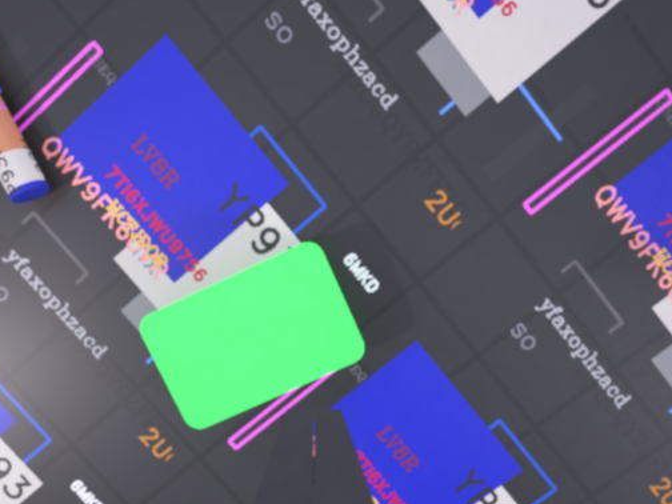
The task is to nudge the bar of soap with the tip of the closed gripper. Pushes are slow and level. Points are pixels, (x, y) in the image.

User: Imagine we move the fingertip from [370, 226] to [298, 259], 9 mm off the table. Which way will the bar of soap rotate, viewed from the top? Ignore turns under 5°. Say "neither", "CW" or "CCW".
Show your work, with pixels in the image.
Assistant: In the image, it goes mostly left.
The center of mass is at [255, 333].
The push's line passes above the center of mass.
Pushing left, above the center of mass, turns it counterclockwise.
Answer: CCW
